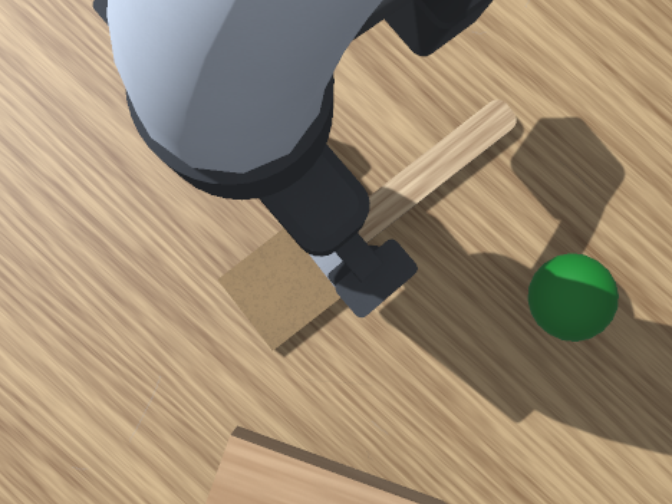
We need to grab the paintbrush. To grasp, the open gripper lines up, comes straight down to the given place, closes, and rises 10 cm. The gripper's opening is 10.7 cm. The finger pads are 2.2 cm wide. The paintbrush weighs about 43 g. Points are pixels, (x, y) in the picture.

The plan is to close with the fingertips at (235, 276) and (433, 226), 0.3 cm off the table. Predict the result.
A finger hits the paintbrush on the way in.
